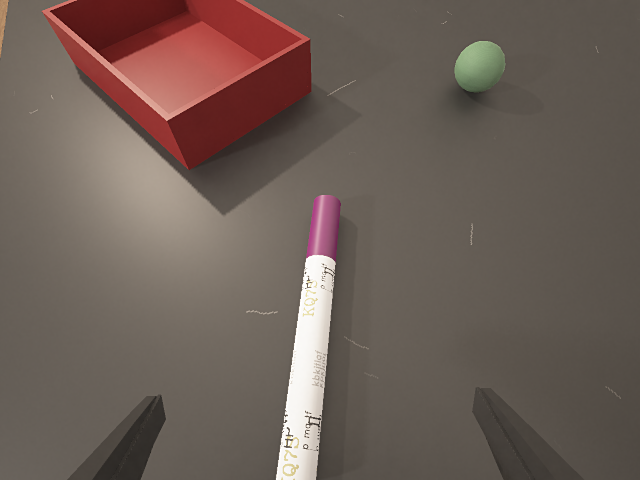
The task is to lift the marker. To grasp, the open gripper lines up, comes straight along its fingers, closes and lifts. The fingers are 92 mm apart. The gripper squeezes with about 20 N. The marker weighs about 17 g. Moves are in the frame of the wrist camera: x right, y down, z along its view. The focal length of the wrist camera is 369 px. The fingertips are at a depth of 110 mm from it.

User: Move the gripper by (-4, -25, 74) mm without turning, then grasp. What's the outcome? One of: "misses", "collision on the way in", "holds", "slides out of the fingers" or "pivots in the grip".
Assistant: slides out of the fingers
